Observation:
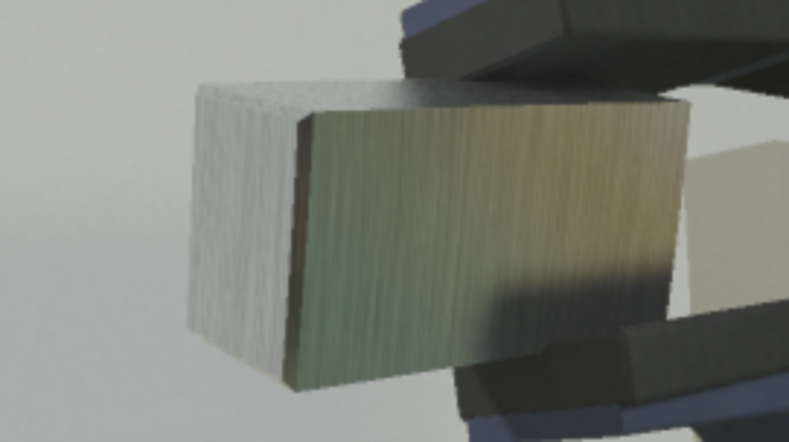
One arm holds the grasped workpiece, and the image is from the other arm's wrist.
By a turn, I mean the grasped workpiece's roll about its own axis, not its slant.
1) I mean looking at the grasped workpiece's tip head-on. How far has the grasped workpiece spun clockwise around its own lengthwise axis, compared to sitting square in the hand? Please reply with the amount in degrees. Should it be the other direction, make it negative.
22
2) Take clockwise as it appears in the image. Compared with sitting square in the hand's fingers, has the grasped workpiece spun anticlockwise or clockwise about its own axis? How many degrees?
Clockwise, 22°
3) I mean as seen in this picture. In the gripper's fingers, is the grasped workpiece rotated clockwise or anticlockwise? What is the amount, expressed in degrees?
Clockwise, 22°
